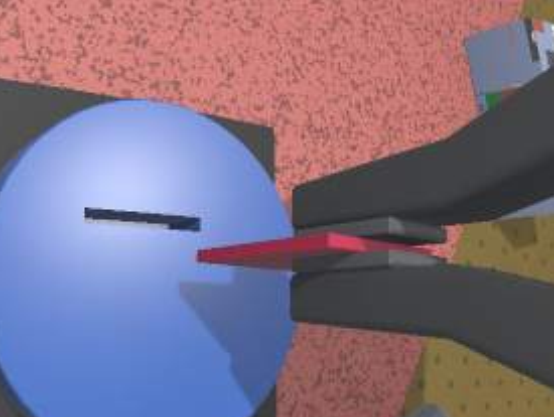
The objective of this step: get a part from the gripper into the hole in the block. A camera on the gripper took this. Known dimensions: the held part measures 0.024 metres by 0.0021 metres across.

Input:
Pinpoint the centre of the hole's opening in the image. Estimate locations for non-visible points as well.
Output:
[145, 220]
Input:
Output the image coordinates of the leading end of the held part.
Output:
[250, 261]
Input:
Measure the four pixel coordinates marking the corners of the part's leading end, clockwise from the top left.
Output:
[196, 250], [298, 261], [297, 272], [196, 262]
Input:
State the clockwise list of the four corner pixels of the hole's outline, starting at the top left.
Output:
[85, 207], [200, 217], [200, 231], [84, 223]
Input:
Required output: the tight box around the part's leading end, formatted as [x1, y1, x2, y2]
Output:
[196, 250, 298, 272]
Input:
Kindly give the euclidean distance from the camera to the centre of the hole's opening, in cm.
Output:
12.3 cm
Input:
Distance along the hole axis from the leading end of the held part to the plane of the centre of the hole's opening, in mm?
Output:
12.6 mm
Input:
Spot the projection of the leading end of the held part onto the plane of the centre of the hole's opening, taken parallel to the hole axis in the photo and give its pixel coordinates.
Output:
[211, 265]
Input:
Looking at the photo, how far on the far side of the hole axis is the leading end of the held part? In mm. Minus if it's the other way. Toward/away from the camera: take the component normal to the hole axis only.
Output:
13.2
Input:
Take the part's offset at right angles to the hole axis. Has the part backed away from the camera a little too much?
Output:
Yes
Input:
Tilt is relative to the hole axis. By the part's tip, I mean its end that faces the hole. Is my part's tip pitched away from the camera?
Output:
No.
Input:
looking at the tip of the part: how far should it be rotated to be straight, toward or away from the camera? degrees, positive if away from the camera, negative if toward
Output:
+2°
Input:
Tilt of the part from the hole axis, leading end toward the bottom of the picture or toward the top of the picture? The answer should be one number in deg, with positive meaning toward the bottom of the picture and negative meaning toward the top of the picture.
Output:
0
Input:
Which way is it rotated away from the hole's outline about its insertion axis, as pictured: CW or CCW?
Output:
CW
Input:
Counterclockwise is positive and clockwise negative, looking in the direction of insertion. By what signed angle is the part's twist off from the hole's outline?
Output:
-2°
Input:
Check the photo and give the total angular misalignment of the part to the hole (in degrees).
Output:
2 degrees
